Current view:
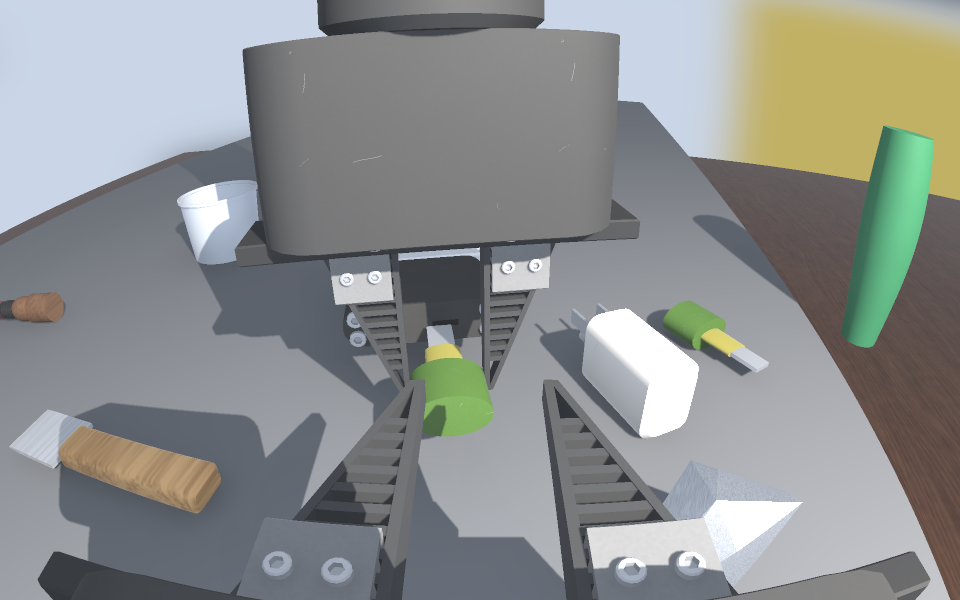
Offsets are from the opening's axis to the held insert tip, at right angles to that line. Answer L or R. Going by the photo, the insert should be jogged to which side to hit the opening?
R

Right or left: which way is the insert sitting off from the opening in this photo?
left

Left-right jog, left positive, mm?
-3 mm
